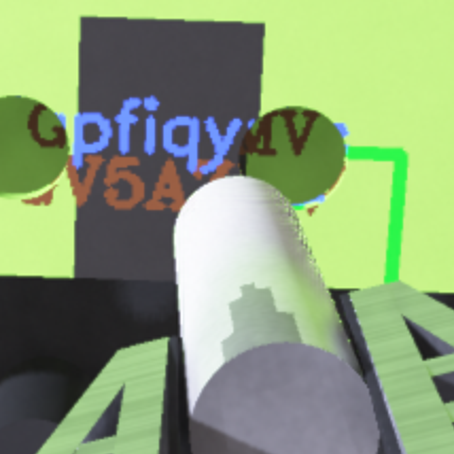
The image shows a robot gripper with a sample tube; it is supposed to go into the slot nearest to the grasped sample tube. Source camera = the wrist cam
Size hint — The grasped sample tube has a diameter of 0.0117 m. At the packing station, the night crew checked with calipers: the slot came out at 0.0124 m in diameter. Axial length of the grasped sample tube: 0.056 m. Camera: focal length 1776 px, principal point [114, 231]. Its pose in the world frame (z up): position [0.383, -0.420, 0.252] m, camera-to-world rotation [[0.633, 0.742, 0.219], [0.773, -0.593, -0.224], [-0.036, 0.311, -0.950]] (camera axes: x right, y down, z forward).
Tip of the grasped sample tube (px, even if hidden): [237, 236]
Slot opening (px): [292, 158]
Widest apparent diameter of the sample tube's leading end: 114 px
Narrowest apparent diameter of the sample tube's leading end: 110 px
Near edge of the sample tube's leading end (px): [228, 181]
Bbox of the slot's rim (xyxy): [238, 106, 347, 210]
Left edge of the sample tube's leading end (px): [181, 245]
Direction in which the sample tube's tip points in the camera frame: [0.02, -0.21, 0.98]
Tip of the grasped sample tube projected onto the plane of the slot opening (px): [226, 125]

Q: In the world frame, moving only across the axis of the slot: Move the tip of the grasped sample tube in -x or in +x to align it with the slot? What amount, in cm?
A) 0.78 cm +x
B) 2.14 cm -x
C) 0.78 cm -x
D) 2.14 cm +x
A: A

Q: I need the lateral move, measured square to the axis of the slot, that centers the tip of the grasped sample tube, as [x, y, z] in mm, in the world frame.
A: [7.8, 3.4, 0.0]

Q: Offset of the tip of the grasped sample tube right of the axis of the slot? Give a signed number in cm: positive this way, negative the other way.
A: -0.68

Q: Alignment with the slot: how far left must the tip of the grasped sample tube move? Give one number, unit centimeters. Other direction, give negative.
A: -0.68

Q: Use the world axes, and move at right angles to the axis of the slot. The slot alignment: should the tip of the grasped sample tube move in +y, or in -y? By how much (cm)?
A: 0.34 cm +y

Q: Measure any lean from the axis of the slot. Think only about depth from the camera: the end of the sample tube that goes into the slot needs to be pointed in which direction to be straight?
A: Toward the camera

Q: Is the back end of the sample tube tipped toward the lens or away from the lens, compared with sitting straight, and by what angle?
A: Toward the lens, 5°

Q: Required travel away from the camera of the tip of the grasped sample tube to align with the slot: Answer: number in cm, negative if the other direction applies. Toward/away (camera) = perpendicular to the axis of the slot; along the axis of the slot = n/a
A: +0.51

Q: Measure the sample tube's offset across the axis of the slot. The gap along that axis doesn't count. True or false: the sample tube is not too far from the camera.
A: True

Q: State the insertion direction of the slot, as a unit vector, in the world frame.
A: [0.00, 0.00, -1.00]
